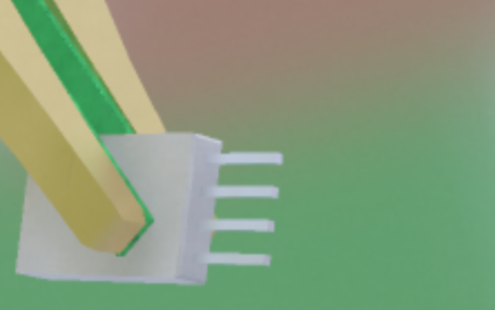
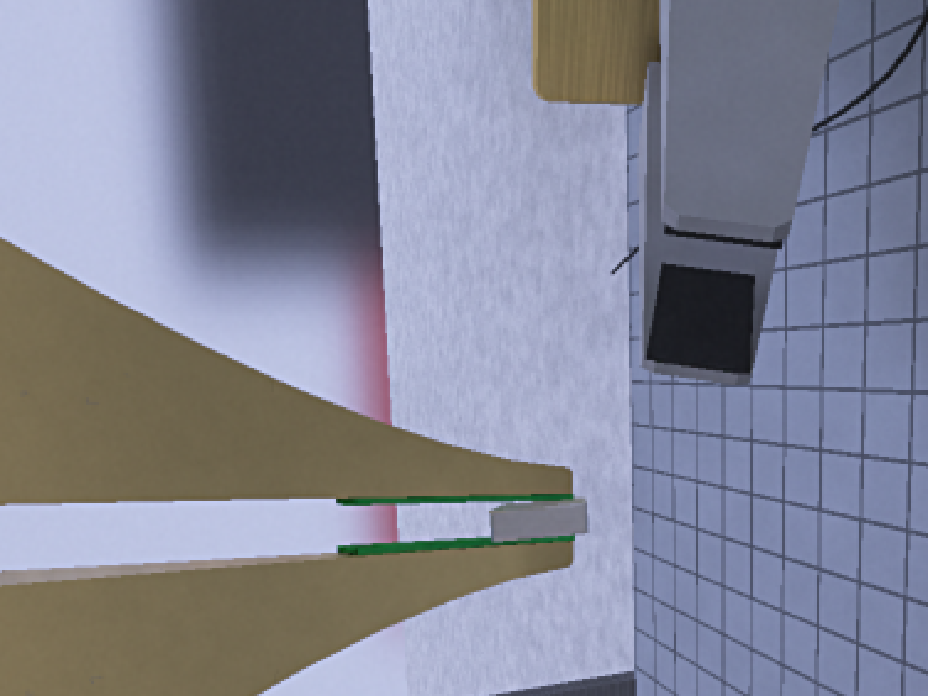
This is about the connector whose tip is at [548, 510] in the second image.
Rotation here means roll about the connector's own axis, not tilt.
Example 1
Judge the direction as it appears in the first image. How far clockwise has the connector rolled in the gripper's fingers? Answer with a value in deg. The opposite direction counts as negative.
+5

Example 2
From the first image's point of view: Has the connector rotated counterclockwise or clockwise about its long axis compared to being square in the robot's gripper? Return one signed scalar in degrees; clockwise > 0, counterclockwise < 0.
+5

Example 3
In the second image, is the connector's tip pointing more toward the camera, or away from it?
Away
